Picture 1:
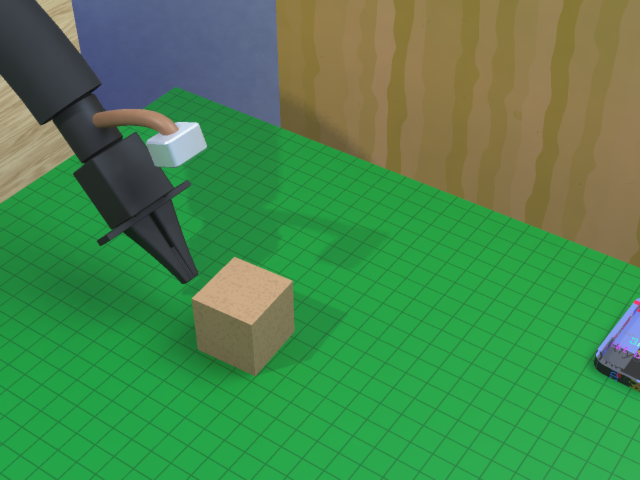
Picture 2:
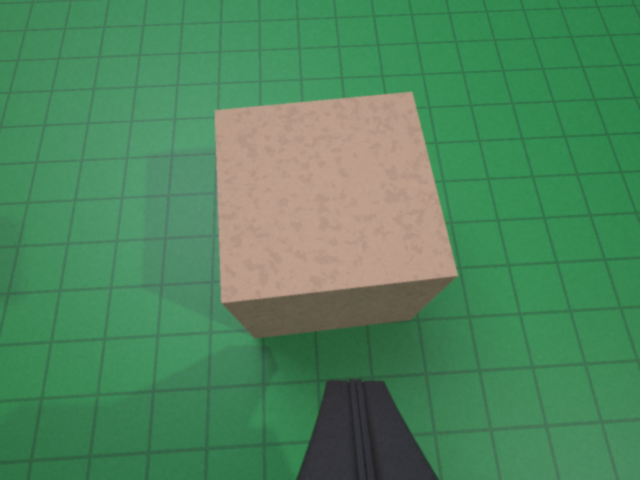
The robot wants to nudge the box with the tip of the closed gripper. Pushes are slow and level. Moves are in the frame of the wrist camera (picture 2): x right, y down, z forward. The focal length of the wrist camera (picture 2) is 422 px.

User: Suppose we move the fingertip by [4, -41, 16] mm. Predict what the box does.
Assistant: It slides, and turns counterclockwise by about 5° (seen from above).
